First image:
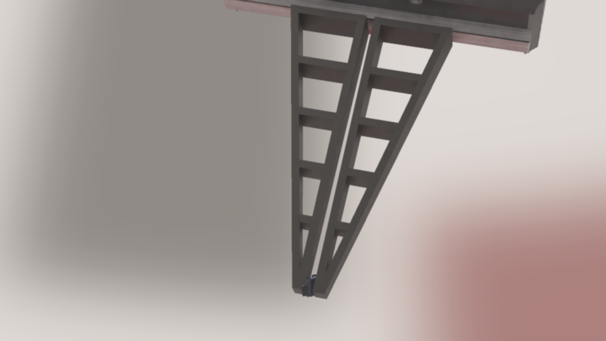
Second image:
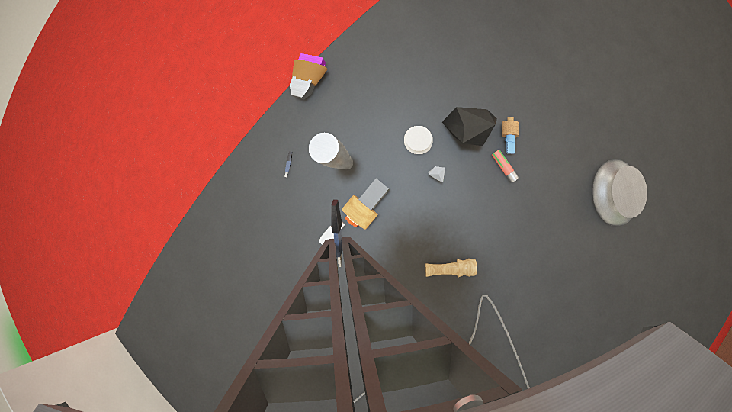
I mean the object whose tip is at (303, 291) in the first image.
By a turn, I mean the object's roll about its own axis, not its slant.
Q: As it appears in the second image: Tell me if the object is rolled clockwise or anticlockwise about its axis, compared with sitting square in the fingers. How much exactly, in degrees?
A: Clockwise, 17 degrees

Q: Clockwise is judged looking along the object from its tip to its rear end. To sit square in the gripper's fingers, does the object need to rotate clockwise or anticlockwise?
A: Clockwise
